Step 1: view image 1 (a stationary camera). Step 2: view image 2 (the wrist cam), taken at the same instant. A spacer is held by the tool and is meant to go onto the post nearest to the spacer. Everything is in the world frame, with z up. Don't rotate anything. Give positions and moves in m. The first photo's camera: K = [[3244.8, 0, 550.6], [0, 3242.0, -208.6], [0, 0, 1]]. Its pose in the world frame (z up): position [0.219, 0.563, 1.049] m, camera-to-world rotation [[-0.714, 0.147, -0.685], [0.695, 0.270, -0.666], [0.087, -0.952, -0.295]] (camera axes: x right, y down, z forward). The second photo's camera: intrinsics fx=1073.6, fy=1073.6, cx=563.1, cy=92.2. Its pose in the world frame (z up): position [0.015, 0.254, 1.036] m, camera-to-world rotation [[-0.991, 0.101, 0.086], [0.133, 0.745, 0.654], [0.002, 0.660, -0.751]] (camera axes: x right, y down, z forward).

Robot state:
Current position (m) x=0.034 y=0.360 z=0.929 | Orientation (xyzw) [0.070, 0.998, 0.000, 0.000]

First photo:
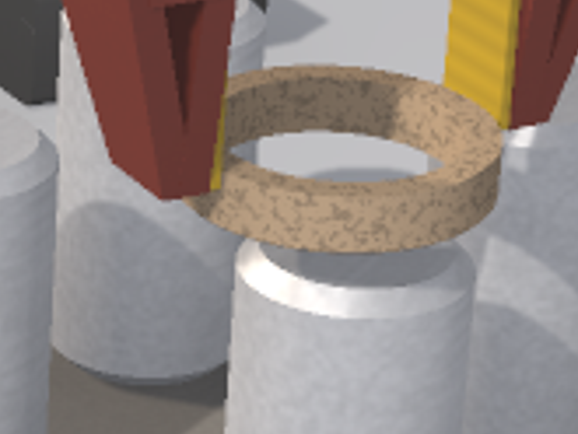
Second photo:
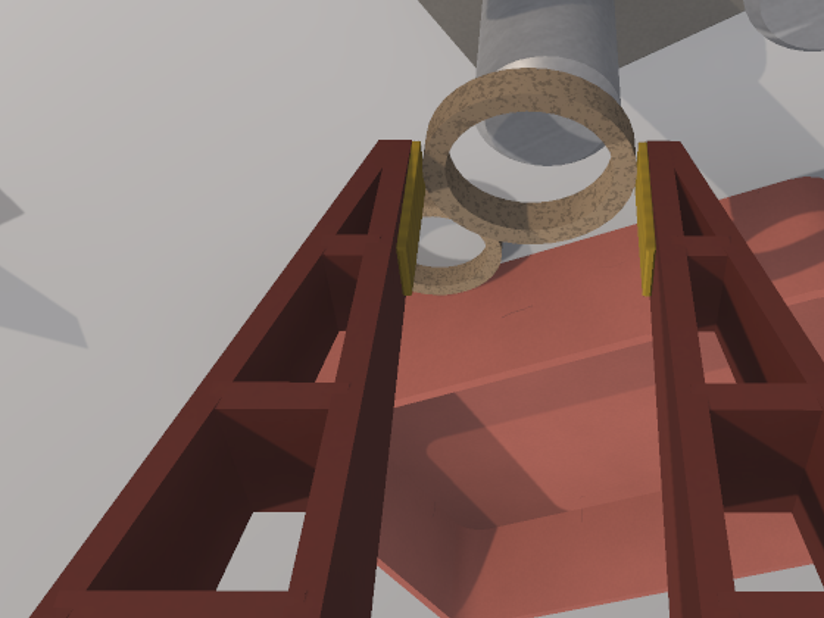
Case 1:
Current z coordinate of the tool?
0.929 m
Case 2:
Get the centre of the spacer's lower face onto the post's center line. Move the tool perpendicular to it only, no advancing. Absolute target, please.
x=0.032 y=0.361 z=0.929
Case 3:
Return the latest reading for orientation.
[0.070, 0.998, 0.000, 0.000]
